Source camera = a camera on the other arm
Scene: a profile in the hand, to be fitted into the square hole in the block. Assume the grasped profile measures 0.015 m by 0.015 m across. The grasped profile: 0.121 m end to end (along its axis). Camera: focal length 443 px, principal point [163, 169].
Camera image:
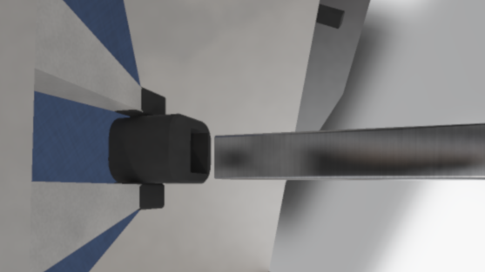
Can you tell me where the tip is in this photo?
[222, 158]
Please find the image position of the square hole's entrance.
[199, 151]
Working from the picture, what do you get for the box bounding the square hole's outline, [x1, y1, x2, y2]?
[190, 127, 208, 174]
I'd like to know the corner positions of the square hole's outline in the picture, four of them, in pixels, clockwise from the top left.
[190, 127], [208, 132], [207, 174], [190, 172]
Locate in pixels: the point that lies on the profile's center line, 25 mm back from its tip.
[293, 156]
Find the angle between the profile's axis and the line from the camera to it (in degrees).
69.1
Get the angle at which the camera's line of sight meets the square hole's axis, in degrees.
66.2
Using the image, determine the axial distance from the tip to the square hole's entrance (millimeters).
8.8
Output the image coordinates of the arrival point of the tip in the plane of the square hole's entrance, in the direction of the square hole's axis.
[199, 158]
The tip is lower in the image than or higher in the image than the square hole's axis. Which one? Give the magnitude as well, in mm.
2.5 mm lower
